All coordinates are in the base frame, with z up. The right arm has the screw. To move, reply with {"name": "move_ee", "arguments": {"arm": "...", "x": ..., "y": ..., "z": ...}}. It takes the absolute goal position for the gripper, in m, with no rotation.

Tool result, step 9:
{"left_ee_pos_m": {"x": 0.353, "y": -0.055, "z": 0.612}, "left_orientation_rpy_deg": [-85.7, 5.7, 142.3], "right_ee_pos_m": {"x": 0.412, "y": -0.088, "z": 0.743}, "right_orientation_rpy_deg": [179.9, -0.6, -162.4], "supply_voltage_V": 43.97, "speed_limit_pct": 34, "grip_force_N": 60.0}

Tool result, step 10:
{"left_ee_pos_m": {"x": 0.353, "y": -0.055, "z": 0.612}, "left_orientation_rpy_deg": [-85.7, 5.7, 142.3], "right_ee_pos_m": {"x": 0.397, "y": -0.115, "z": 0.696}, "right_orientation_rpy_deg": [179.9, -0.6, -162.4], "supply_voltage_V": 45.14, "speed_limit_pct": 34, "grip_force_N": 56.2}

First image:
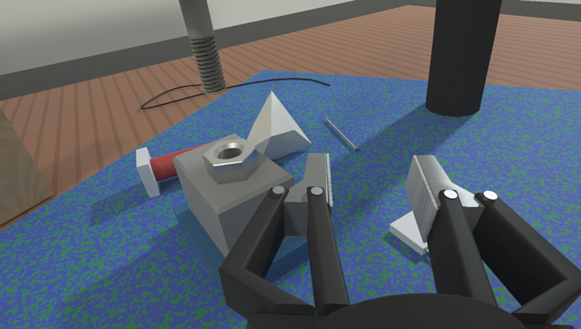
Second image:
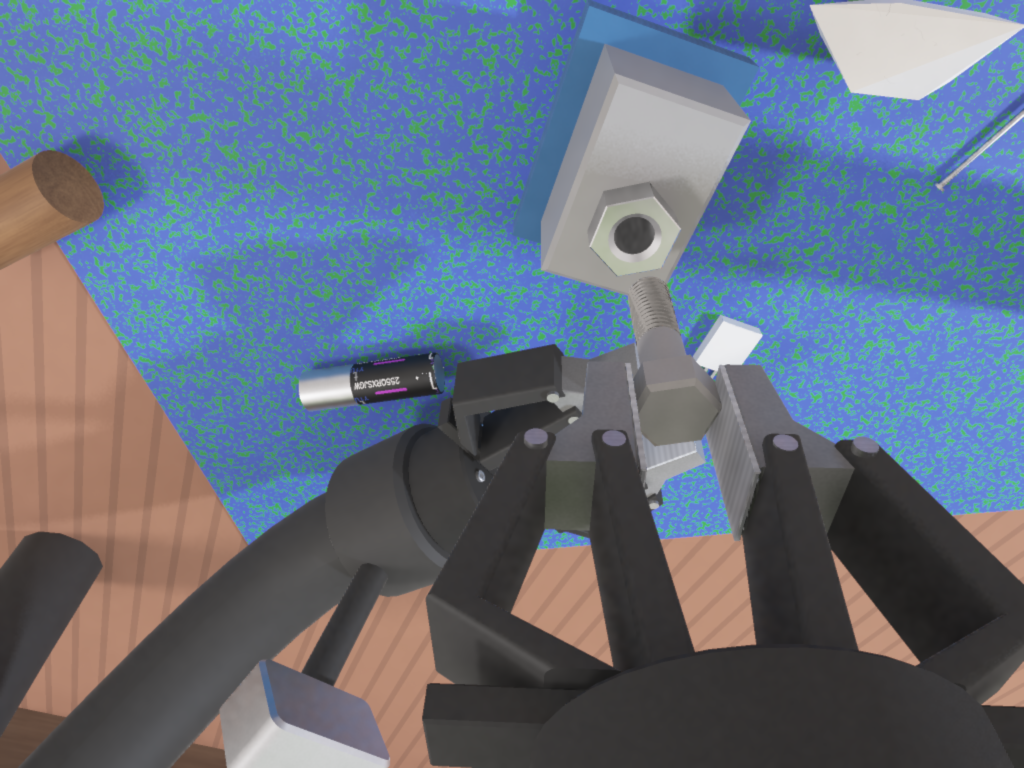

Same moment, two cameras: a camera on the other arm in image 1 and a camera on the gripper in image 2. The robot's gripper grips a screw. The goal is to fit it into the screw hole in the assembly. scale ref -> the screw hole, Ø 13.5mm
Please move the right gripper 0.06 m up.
{"name": "move_ee", "arguments": {"arm": "right", "x": 0.397, "y": -0.115, "z": 0.756}}

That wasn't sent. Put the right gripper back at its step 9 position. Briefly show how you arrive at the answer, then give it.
Now at {"x": 0.397, "y": -0.115, "z": 0.696}
Move by {"x": 0.015, "y": 0.027, "z": 0.047}
x: 0.397 + 0.015 = 0.412
y: -0.115 + 0.027 = -0.088
z: 0.696 + 0.047 = 0.743
So: {"name": "move_ee", "arguments": {"arm": "right", "x": 0.412, "y": -0.088, "z": 0.743}}
